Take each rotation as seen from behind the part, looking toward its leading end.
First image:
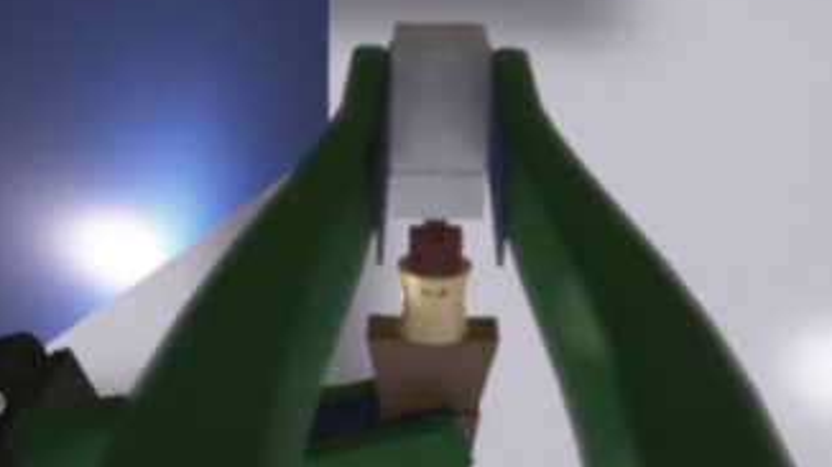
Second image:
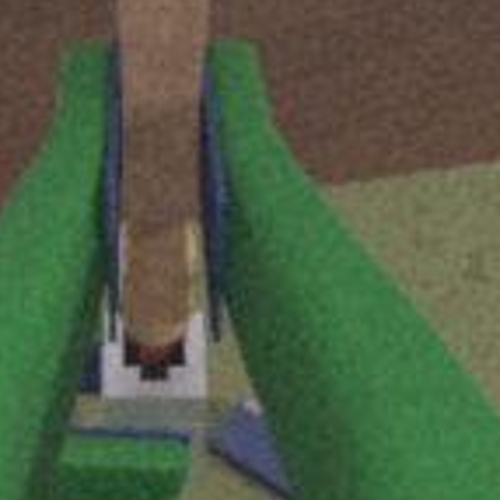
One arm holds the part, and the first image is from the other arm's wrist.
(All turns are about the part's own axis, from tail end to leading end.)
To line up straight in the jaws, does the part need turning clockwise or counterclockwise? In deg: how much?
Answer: 0°
